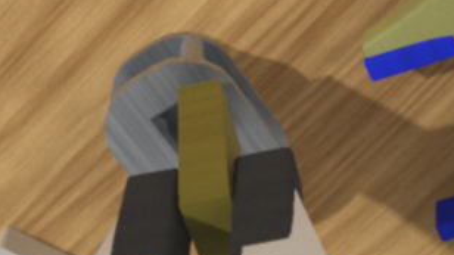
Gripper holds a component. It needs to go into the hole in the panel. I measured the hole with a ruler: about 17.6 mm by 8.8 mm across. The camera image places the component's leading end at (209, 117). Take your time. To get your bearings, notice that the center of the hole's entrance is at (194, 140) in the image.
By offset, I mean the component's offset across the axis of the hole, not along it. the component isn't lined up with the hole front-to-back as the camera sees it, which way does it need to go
back, away from the camera
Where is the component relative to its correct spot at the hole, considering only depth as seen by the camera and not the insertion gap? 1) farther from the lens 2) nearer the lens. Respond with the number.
2
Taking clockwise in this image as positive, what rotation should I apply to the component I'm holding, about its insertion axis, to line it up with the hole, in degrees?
-20°
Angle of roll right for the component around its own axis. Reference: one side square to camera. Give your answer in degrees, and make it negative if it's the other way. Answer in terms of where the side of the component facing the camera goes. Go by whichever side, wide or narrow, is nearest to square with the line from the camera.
-12
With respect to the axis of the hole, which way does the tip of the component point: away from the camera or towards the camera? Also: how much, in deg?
12° towards
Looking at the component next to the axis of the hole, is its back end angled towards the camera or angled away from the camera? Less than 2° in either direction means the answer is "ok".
away
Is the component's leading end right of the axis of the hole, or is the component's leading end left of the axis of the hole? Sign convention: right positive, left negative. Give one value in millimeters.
3.4
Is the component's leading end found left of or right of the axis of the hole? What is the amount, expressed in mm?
3.4 mm right
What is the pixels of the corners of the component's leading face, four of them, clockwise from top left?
(178, 87), (219, 78), (240, 145), (200, 153)
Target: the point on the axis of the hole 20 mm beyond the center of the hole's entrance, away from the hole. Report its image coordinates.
(196, 185)
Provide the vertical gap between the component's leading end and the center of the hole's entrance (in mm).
5.6
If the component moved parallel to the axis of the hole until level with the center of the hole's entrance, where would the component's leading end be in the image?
(208, 106)
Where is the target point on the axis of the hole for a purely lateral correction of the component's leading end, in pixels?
(195, 152)
